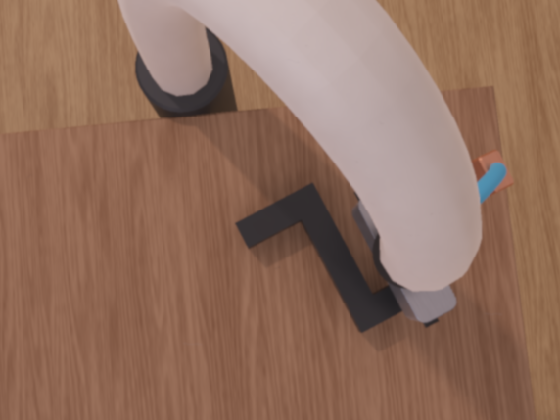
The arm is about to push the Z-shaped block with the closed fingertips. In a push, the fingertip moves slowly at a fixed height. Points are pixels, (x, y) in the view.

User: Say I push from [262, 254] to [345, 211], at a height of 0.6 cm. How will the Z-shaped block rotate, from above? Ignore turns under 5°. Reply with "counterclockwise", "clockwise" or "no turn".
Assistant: clockwise
